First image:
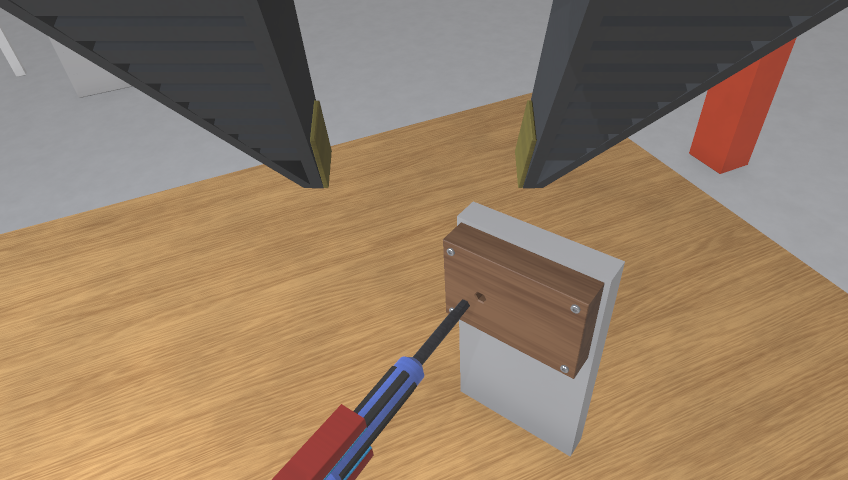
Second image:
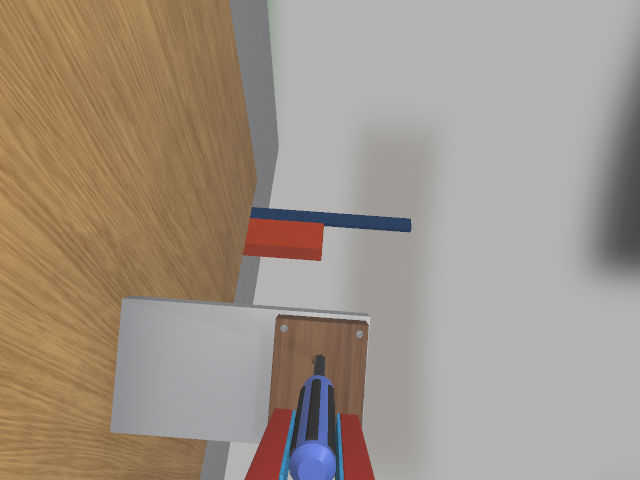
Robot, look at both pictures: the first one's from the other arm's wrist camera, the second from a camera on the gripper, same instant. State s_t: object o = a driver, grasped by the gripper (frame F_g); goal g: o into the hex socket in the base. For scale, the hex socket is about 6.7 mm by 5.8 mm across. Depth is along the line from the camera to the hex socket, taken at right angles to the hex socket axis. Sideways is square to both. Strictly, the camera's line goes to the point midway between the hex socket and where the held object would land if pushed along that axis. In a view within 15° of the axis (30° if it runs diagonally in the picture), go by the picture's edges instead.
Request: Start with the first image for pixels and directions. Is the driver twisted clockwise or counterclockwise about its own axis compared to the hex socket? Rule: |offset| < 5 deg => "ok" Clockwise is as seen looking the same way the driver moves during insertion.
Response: ok

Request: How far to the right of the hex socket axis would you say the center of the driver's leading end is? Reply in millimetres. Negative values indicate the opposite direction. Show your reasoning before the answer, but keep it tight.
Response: Tip at (465, 303), hex socket at (480, 297)
Gap along the axis ≈ 9.1 mm
Pushed straight in, it lands at (474, 292)
Its miss has a component of 7.4 px left
Scale that way ≈ 1.88 px/mm
Offset = 7.4 / 1.88 = 3.9 mm
=> -3.9

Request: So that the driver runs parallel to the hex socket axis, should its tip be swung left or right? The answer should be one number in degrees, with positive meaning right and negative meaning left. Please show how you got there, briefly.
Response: Tip at (465, 303)
50 mm back along its center line: (410, 370)
If it were straight, that would be at (406, 367)
The difference has a component of 4.5 px right
At about 2.12 px/mm, that's 4.5 / 2.12 = 2.1 mm
Its rear end leans asin(2.1 / 50) = 2° that way, so its tip points left
=> 2
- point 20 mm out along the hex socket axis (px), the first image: (459, 321)
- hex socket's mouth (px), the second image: (316, 360)
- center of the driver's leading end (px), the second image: (320, 359)
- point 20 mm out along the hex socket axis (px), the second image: (316, 370)
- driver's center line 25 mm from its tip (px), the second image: (319, 373)
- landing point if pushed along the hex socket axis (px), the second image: (320, 355)

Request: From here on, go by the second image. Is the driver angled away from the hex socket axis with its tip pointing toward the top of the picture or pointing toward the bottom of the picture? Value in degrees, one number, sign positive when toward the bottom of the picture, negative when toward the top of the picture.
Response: -2
